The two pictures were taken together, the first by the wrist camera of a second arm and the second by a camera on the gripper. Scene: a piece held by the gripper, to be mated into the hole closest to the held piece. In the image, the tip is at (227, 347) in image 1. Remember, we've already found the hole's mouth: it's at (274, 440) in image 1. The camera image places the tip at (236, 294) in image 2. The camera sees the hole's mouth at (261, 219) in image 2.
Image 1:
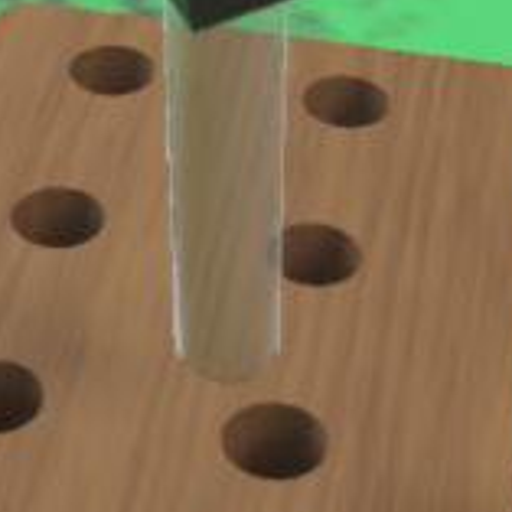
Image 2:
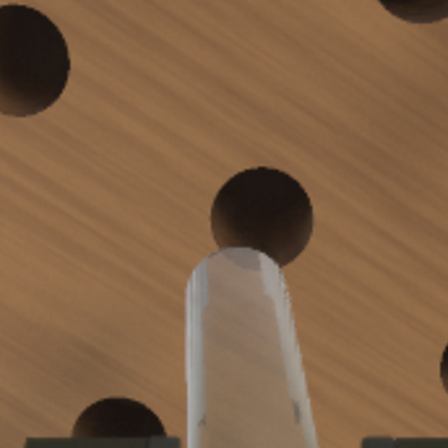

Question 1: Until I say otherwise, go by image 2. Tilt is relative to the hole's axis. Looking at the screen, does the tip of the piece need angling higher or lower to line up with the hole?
Lower
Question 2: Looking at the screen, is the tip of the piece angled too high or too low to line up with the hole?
Too high
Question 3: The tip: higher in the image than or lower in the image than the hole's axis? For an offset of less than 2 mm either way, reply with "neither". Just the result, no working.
Lower
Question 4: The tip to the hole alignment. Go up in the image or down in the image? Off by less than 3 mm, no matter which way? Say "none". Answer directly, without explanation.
Up
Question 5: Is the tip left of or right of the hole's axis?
Left
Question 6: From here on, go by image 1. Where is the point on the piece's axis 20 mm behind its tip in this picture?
(226, 216)
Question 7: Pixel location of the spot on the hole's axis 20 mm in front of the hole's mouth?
(286, 311)
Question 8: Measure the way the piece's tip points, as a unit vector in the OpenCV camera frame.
[0.03, 0.68, 0.74]
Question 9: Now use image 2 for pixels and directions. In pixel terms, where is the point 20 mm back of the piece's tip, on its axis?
(243, 358)
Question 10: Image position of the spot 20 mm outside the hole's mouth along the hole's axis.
(259, 257)
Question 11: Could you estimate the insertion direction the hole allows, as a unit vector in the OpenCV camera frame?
[0.02, -0.40, 0.91]
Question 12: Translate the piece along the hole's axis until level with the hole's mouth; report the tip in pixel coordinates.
(239, 265)
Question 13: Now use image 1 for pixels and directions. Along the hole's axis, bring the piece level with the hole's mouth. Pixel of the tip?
(221, 436)
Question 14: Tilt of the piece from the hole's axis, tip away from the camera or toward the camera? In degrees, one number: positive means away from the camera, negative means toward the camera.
5
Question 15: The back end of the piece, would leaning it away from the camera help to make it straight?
Yes
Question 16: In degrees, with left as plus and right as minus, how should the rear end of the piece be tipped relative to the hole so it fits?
-3°
